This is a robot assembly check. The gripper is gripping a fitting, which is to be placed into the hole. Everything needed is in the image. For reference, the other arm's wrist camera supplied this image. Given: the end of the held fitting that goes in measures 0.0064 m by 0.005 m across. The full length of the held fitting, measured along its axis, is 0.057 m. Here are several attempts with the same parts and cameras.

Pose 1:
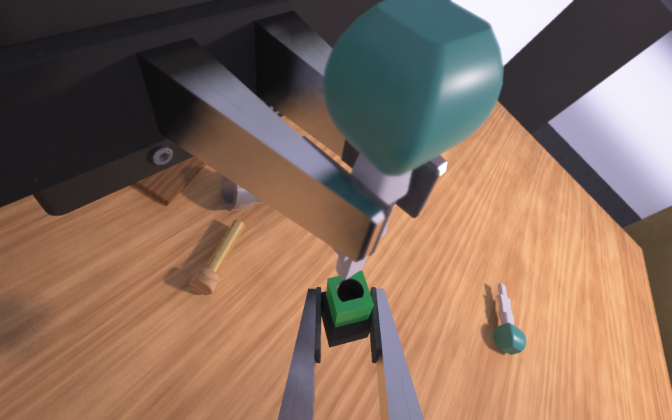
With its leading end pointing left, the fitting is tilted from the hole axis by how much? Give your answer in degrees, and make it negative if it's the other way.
4
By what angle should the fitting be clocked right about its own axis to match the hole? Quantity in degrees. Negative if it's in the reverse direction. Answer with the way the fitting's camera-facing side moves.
-23
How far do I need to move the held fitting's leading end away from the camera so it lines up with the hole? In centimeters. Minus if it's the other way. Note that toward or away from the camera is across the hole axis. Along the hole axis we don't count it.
0.4
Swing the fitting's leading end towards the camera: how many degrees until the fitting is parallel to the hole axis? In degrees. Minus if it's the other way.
-5
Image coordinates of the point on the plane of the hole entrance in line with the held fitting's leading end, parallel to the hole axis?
[342, 302]
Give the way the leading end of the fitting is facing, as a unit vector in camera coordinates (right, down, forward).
[-0.14, 0.62, 0.77]

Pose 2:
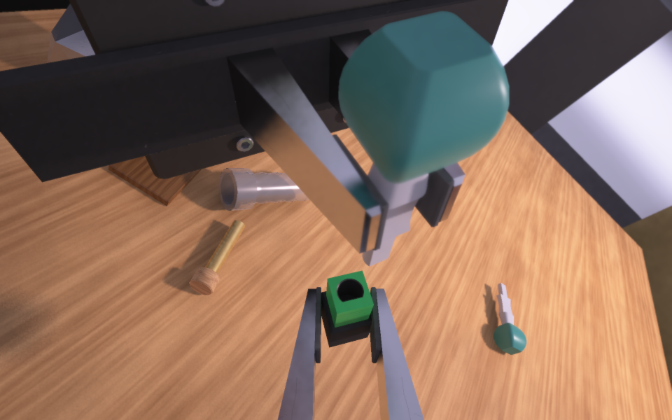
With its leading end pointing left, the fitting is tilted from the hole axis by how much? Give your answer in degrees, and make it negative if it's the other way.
-1
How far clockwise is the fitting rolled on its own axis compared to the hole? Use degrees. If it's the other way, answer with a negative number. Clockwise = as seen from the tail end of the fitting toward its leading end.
-10
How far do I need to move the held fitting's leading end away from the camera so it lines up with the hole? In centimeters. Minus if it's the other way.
-0.3
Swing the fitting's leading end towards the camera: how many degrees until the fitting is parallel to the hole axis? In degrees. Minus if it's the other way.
1
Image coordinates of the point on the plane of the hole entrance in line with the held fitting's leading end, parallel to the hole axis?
[365, 287]
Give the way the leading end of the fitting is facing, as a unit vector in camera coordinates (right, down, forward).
[-0.04, 0.55, 0.83]

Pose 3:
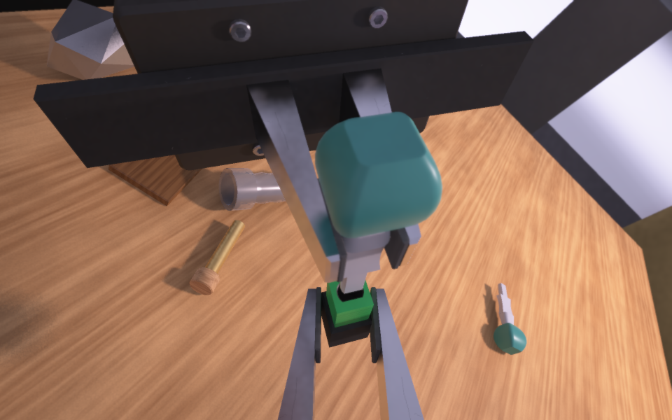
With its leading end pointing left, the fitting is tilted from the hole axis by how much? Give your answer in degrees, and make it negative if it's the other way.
0
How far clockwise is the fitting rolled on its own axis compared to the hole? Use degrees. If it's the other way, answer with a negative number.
0
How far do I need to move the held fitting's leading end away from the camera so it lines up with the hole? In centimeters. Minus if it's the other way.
0.0
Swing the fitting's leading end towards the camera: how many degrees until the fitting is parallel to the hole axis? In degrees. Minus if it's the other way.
0
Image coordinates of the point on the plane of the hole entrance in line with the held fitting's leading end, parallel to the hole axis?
[350, 291]
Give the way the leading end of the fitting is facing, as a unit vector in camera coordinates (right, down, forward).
[-0.05, 0.56, 0.83]

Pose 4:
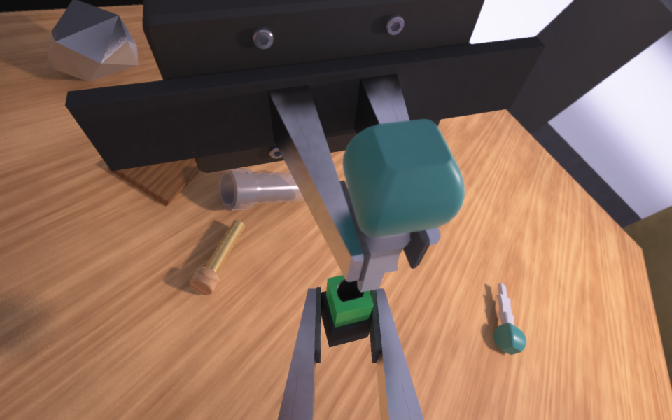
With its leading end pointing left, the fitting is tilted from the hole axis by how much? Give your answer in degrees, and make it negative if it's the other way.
0
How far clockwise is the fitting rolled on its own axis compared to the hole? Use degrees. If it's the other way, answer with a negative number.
4
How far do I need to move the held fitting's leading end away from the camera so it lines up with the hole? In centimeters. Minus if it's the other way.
-0.3
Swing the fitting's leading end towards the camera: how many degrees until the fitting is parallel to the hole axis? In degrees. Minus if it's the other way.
0
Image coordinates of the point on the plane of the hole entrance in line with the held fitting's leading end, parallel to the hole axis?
[367, 287]
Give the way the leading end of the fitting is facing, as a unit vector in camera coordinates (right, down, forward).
[-0.05, 0.56, 0.83]

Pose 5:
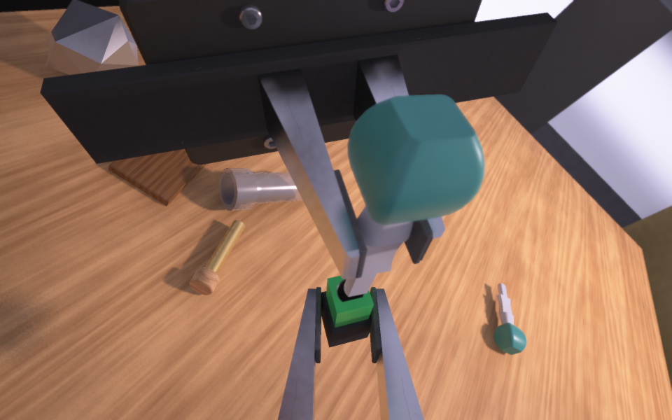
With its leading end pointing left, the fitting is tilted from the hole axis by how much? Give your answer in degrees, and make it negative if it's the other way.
5
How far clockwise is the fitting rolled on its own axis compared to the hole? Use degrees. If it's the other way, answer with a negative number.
0
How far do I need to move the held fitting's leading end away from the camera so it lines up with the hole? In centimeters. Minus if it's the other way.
0.2
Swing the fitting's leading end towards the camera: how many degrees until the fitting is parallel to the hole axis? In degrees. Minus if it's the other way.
-5
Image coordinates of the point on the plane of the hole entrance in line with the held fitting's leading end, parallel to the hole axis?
[352, 299]
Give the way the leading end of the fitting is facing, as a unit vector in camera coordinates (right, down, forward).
[-0.15, 0.61, 0.78]

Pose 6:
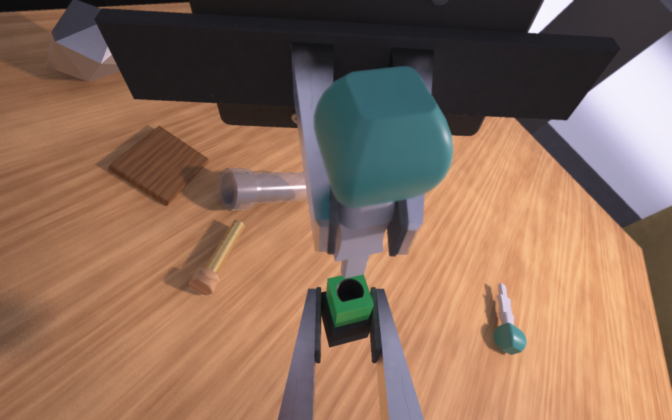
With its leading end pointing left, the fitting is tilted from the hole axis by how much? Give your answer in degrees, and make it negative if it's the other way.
0
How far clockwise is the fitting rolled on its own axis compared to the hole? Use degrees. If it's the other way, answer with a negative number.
1
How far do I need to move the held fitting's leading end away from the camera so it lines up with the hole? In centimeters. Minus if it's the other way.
-0.1
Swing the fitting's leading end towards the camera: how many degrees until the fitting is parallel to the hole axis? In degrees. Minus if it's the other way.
0
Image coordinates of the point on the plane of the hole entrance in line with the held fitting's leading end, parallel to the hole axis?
[349, 287]
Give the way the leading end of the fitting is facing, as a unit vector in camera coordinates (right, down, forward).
[-0.05, 0.56, 0.83]

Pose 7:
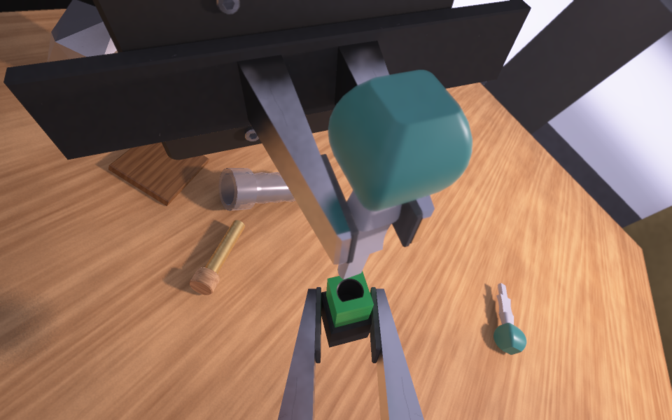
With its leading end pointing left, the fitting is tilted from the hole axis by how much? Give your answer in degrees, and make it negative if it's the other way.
4
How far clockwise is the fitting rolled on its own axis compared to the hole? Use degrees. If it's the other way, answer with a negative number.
-9
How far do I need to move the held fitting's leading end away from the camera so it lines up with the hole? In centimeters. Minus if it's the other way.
-0.1
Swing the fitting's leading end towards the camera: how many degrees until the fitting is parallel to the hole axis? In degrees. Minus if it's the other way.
-1
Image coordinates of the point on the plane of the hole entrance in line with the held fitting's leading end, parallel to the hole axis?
[346, 286]
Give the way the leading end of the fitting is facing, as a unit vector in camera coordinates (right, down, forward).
[-0.13, 0.56, 0.82]
